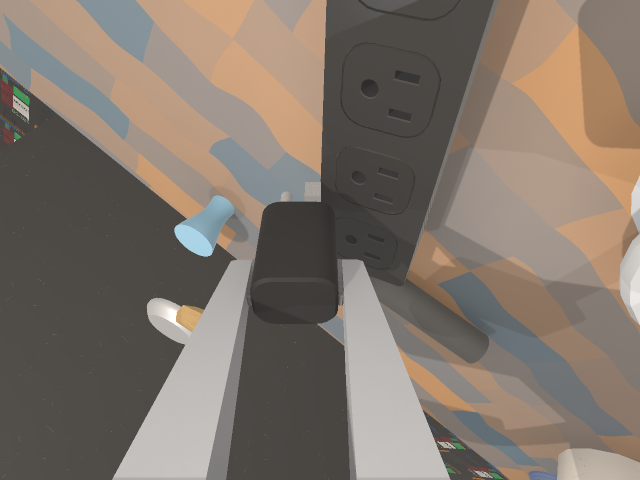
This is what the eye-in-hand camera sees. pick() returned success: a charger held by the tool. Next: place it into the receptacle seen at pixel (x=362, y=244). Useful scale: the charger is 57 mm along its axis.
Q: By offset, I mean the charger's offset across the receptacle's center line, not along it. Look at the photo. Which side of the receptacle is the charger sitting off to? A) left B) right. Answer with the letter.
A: A

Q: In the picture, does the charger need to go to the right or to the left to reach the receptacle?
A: It needs to go to the right.

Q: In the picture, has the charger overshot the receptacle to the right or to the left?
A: It has overshot to the left.

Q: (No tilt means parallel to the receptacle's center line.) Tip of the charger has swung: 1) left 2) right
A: 1

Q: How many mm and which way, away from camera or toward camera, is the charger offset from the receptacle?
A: 12.4 mm toward the camera.

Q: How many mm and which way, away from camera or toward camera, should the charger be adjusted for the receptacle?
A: 12.4 mm away from the camera.

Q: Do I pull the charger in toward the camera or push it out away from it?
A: Push it out away from the camera, 12.4 mm.

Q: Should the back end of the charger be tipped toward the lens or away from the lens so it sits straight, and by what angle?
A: Away from the lens, 15°

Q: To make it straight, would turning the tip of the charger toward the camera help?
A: Yes
